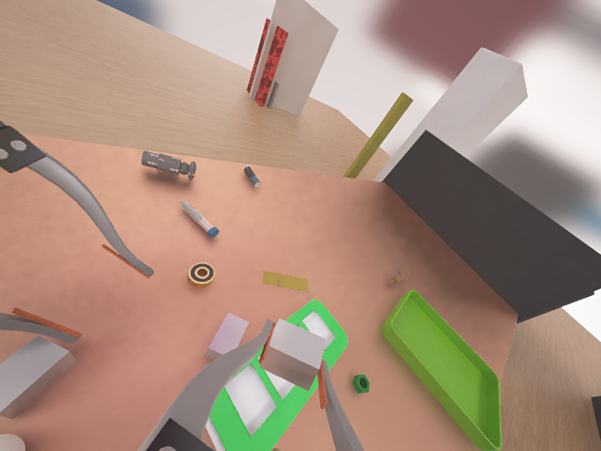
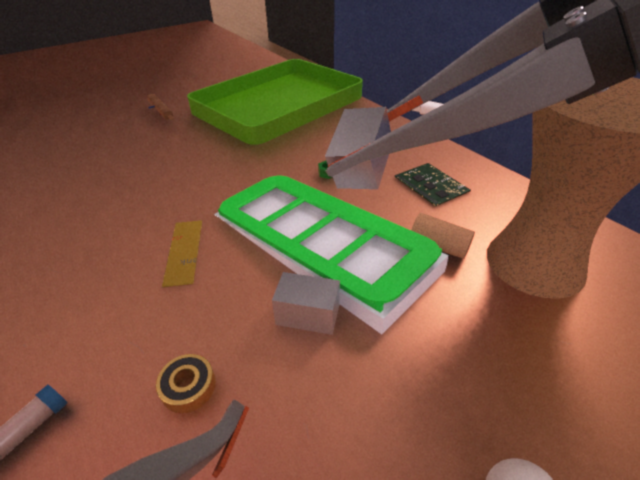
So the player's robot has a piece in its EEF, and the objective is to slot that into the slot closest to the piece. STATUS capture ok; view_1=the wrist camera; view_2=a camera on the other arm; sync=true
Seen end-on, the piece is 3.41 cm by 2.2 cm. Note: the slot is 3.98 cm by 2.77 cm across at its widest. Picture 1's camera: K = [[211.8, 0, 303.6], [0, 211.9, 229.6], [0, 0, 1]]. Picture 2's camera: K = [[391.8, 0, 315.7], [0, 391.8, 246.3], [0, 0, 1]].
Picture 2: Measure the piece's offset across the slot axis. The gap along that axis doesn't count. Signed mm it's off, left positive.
5.0 mm

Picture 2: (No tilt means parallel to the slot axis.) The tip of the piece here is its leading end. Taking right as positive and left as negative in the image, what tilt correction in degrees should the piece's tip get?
-11°

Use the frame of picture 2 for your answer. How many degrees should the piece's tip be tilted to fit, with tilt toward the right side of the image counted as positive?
-11°

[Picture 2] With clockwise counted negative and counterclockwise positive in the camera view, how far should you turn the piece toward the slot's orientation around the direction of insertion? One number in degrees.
-23°

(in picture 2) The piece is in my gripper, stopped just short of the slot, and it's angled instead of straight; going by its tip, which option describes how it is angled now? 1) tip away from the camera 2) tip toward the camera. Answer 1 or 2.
1

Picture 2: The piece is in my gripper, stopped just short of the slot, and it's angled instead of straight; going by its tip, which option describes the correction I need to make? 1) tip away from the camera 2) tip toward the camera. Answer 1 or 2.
2
